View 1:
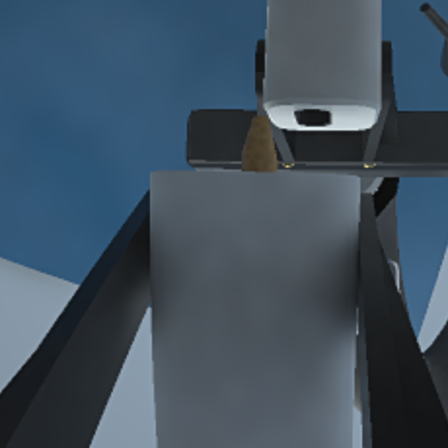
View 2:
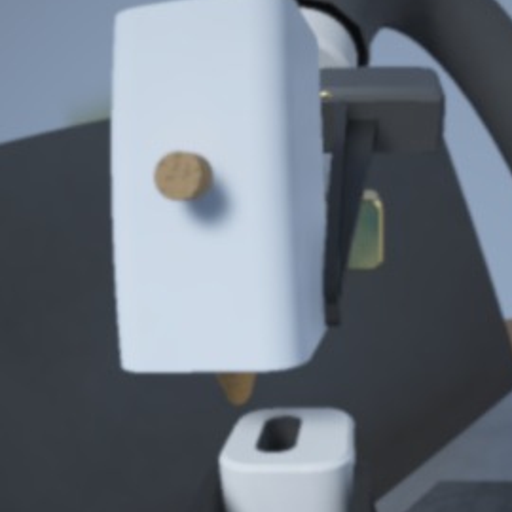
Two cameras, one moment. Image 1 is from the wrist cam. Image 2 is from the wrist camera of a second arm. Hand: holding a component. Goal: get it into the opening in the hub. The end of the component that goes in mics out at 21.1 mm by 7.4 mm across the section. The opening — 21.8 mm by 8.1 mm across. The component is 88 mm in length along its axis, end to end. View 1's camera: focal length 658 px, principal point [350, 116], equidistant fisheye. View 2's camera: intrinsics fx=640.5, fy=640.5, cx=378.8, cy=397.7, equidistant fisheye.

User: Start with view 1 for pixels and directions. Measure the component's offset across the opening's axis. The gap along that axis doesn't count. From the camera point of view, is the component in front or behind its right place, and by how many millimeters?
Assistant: In front, 14.3 mm
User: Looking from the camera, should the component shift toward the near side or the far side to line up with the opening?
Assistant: Far side
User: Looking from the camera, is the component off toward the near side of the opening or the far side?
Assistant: Near side
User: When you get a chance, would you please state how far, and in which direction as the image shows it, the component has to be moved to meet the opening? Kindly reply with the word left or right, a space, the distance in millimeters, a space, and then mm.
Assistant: right 12.2 mm
